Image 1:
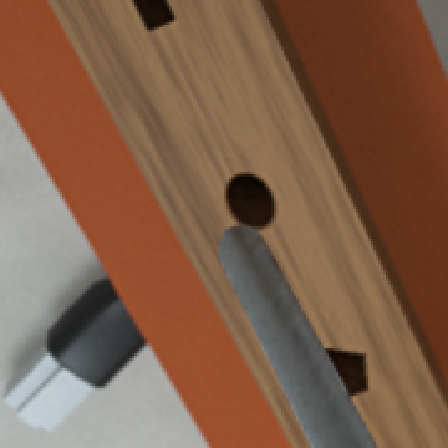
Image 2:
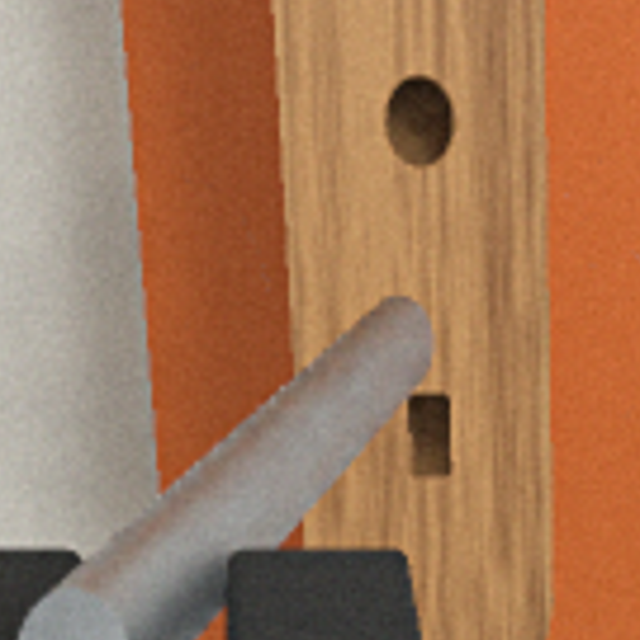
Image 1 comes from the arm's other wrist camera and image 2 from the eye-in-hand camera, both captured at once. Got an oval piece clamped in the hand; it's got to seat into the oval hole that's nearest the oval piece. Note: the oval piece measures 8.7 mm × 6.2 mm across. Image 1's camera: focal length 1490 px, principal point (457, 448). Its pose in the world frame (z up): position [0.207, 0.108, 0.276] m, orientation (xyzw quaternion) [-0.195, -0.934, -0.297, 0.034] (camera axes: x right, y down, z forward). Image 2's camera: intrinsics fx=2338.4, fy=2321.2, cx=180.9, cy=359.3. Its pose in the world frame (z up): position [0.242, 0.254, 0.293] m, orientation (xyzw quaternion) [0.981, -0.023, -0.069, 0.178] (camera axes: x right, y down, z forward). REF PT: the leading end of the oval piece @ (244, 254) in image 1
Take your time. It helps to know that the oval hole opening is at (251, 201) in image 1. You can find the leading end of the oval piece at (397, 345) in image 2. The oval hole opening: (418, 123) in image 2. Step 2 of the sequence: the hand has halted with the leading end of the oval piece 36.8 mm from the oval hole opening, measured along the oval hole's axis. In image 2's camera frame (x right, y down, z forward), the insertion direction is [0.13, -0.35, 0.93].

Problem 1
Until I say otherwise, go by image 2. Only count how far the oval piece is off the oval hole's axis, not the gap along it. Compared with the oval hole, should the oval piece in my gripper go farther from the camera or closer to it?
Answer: It should go closer to the camera.
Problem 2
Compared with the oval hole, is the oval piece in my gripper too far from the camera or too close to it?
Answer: It's too far from the camera.
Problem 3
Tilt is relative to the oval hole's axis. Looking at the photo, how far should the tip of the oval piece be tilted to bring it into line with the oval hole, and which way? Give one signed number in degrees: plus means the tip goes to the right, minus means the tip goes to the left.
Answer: -9.5°
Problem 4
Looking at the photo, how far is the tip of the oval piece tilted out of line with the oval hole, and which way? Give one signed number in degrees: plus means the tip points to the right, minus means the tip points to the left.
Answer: 9.5°
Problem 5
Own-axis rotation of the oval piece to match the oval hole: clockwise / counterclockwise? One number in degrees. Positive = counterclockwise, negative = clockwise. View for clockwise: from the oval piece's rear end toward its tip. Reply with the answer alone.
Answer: 4.7
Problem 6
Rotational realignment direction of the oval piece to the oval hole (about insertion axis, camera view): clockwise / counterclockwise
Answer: counterclockwise
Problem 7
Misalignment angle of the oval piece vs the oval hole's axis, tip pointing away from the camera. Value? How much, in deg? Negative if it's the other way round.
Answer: 7.9
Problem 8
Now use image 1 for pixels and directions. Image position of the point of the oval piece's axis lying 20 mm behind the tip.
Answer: (290, 342)
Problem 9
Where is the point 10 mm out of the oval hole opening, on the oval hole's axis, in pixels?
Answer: (255, 230)
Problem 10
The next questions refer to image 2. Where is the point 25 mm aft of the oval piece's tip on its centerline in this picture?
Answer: (333, 410)
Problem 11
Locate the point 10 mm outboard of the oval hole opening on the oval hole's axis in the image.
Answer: (415, 150)
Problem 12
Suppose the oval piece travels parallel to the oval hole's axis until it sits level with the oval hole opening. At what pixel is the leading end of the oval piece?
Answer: (412, 217)
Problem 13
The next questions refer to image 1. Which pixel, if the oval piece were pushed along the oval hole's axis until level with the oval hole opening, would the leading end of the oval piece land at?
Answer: (228, 142)
